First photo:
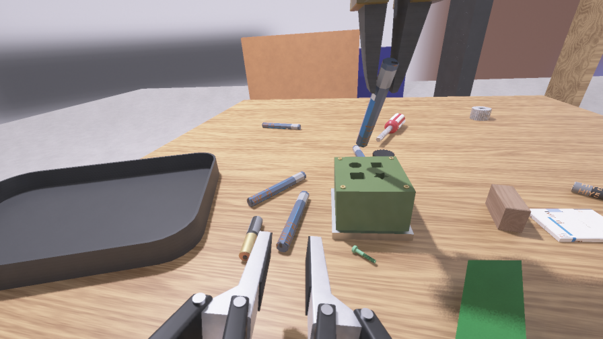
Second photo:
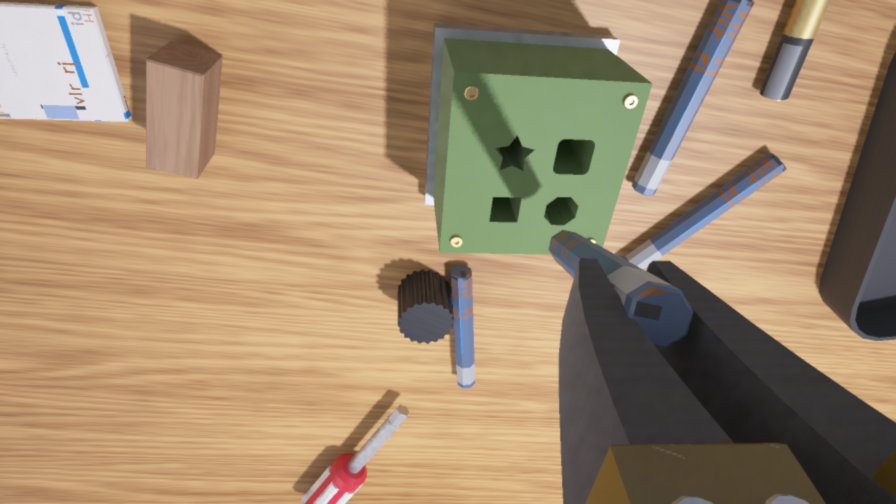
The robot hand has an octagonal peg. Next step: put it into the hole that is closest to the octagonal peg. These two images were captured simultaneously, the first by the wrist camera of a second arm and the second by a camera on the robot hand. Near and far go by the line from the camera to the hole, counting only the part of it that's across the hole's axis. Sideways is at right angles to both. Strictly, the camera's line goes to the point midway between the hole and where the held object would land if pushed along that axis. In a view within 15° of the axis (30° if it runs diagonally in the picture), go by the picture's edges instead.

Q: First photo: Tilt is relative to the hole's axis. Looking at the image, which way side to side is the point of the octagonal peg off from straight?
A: Left
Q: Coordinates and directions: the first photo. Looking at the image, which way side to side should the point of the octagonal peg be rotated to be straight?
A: Right
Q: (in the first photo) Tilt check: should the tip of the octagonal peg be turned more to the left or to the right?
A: right
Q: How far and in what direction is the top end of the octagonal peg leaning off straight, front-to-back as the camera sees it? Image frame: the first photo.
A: 25.4° toward the camera
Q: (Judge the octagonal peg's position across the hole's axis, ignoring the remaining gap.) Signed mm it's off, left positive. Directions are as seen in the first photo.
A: -4.6 mm
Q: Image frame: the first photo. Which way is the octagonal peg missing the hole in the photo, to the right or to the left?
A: It's missing it to the right.
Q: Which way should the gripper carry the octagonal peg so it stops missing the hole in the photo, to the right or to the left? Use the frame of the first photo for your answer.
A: It should carry it to the left.
